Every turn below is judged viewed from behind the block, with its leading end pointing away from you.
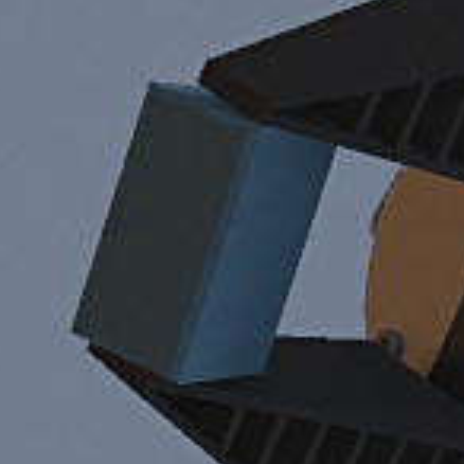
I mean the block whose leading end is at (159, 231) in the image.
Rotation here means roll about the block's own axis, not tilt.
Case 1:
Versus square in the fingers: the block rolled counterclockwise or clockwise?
clockwise
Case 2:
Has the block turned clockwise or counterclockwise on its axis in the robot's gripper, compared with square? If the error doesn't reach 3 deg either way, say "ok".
clockwise
